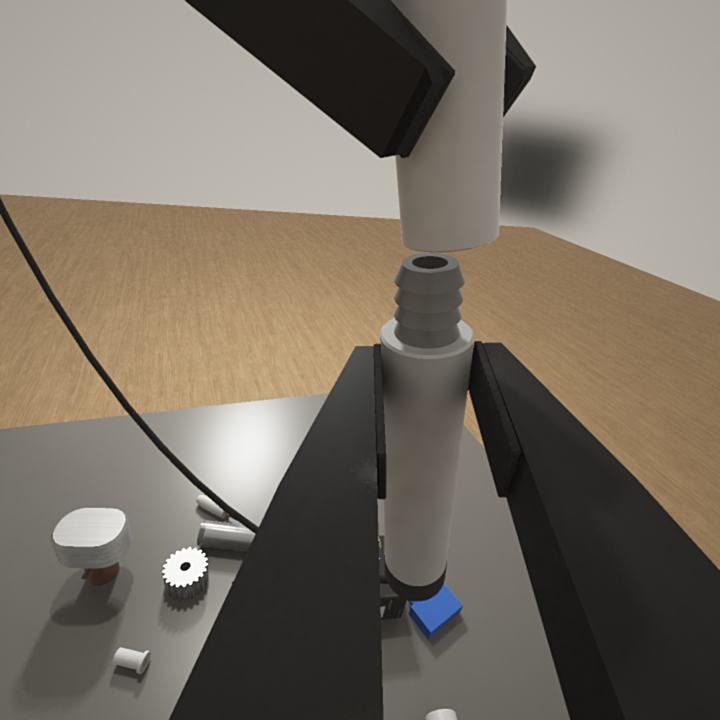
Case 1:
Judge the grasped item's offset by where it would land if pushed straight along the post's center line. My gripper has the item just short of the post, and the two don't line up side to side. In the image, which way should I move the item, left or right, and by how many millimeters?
Left, 3.6 mm
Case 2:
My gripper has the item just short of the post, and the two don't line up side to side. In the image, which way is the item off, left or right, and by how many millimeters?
Right, 3.6 mm
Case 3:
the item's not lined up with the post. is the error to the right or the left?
to the right
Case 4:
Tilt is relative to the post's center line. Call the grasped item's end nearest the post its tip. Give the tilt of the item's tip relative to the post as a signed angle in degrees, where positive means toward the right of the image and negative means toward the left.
+5°
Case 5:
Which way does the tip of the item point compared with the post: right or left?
Right
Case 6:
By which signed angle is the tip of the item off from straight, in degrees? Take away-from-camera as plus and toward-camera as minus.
-3°
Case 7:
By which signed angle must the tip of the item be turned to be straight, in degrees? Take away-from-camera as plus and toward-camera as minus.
+3°
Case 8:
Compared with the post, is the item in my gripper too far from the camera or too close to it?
It's too close to the camera.
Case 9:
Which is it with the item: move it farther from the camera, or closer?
Move it farther from the camera, 3.1 mm.
